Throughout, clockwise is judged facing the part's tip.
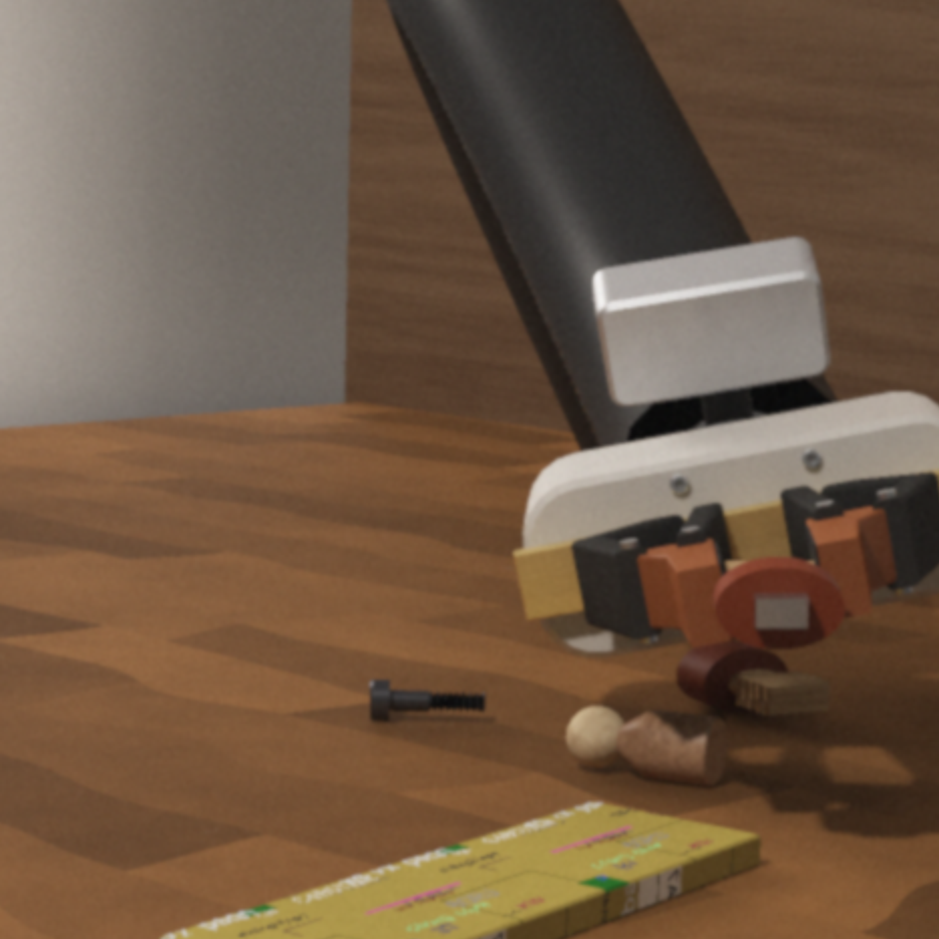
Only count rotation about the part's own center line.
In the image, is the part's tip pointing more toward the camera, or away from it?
toward

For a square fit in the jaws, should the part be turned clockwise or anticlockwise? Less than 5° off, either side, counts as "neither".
anticlockwise
